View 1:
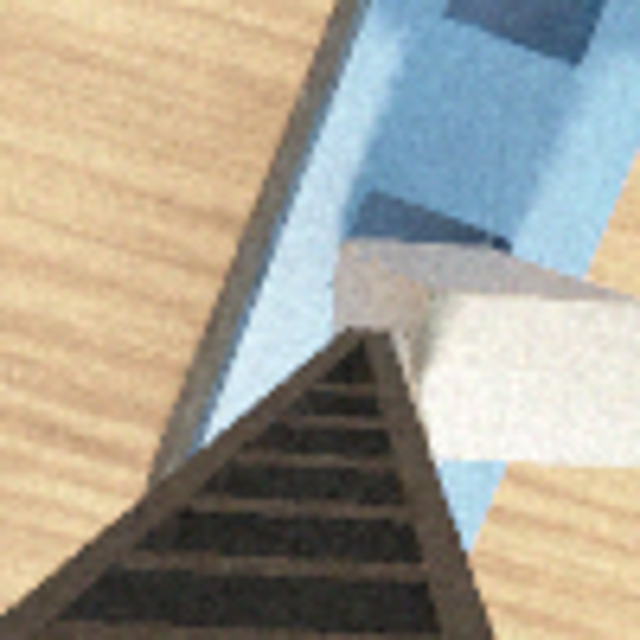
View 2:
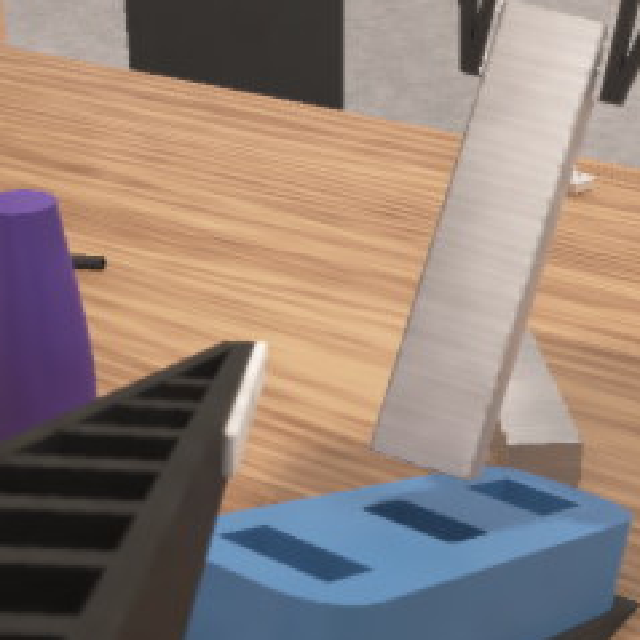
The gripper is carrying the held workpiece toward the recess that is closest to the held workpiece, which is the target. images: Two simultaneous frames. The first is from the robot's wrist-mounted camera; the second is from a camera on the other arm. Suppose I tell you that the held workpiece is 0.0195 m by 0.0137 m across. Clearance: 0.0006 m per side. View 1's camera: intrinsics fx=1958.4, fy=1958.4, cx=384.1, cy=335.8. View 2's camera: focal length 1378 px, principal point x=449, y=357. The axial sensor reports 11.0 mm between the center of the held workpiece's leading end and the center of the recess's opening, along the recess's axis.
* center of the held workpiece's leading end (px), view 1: x=410, y=297
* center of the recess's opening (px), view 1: x=421, y=266
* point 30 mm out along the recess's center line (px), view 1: x=439, y=320
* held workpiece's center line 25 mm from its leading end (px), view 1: x=437, y=314
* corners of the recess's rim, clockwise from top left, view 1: x=367, y=186, x=515, y=241, x=473, y=345, x=326, y=291
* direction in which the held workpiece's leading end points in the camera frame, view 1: [-0.11, -0.10, 0.99]
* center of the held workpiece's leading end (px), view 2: x=424, y=463
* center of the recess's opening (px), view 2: x=425, y=520
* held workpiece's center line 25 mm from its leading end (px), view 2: x=464, y=335
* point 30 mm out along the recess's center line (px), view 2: x=459, y=366
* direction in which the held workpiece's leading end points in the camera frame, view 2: [-0.29, 0.96, 0.02]
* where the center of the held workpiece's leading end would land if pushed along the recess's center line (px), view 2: x=412, y=519
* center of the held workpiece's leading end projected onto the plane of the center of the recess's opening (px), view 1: x=404, y=278
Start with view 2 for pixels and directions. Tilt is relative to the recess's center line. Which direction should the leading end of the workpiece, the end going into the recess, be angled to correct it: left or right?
right
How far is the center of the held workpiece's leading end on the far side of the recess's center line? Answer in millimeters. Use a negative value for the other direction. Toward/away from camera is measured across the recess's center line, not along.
-1
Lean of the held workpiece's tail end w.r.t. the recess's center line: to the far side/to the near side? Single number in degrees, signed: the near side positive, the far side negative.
-8
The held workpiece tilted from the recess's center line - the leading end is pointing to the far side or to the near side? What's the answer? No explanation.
near side
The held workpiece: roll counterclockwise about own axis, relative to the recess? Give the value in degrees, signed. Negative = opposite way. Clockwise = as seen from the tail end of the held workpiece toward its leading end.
17
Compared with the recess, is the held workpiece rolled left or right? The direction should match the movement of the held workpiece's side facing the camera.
right
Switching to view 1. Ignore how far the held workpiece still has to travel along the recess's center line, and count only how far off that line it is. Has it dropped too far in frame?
Yes
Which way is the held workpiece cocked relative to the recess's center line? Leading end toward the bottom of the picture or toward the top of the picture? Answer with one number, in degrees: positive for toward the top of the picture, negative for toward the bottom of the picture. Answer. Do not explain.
-8
